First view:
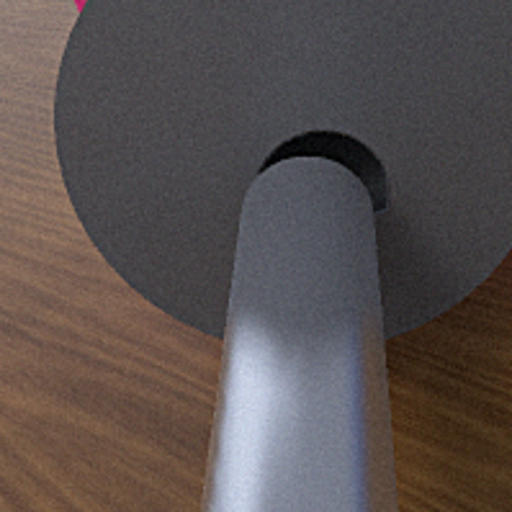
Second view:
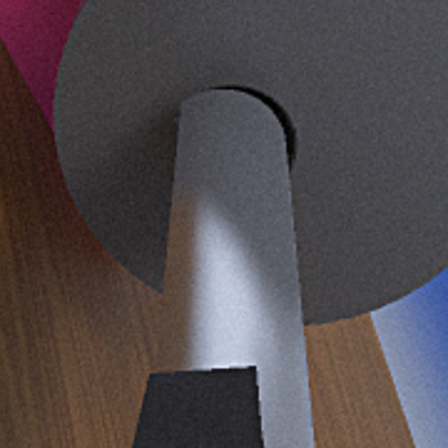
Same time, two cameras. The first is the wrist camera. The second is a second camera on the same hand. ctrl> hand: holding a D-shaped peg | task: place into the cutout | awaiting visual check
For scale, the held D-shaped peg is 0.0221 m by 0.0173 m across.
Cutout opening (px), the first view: x=323, y=194
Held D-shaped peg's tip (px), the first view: x=307, y=217
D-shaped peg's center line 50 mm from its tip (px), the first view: x=303, y=372
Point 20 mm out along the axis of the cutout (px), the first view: x=323, y=244
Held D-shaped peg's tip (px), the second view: x=222, y=148
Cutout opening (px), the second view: x=232, y=146
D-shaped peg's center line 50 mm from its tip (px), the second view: x=219, y=295
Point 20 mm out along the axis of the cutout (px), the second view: x=232, y=195
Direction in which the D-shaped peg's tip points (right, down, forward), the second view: [-0.03, -0.40, 0.92]
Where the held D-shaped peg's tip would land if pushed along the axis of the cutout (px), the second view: x=222, y=133
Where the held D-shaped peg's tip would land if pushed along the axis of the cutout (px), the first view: x=307, y=202
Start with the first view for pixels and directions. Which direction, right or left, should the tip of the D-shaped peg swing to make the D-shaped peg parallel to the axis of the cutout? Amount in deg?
0°
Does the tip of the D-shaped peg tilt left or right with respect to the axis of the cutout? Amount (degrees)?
0°
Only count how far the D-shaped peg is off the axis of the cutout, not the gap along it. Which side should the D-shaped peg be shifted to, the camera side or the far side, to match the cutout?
The camera side, 1.5 mm.
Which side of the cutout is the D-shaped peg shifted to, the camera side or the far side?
The far side, 1.5 mm.
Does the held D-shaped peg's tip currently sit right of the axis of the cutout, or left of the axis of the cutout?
Left
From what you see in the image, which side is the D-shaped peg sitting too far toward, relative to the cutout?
The left
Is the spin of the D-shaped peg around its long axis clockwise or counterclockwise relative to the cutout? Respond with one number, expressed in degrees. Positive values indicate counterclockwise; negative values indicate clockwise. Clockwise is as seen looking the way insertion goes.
-21
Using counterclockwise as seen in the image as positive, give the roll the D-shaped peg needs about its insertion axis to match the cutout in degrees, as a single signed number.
21
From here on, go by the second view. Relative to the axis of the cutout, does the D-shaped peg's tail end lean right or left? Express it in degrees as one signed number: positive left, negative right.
0
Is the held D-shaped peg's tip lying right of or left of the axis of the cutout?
Left
